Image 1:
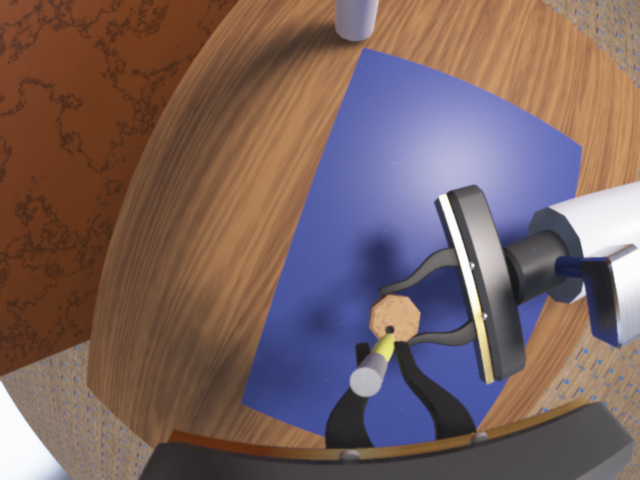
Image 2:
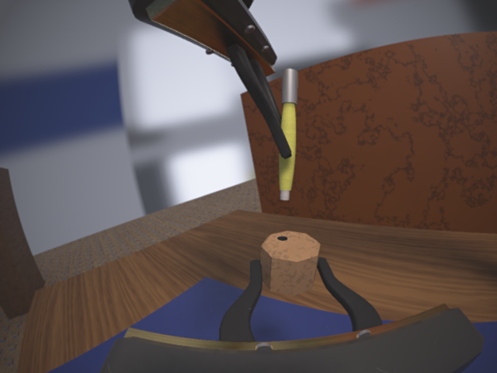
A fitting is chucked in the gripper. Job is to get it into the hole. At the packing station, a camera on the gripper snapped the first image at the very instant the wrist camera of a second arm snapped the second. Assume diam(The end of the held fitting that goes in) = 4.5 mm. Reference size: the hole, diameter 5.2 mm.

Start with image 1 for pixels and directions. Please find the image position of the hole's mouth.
(389, 330)
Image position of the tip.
(389, 337)
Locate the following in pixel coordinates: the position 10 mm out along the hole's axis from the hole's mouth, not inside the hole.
(391, 333)
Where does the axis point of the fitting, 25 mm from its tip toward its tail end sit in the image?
(383, 348)
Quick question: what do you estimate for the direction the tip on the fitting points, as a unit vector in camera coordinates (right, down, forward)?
[0.32, 0.14, 0.94]
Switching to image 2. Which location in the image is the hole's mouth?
(282, 238)
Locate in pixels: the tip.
(284, 199)
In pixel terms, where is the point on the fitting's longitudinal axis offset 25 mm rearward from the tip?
(287, 150)
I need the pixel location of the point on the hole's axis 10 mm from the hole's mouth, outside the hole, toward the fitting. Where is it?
(283, 221)
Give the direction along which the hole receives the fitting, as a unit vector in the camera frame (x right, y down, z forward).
[0.00, 0.97, 0.25]
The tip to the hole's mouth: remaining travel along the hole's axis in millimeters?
21.0 mm
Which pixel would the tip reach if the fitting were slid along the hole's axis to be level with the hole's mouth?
(282, 236)
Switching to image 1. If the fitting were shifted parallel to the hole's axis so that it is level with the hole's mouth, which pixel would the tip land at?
(386, 330)
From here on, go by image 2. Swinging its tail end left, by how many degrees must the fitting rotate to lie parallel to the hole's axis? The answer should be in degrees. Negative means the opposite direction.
+2
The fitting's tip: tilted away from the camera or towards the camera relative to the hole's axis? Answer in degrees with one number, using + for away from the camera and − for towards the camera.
-11
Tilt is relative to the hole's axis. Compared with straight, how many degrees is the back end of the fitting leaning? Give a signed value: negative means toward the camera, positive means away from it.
+11°
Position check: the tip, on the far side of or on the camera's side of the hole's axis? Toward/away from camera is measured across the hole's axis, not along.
Far side
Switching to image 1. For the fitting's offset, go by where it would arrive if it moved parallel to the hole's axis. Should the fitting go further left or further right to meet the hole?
right
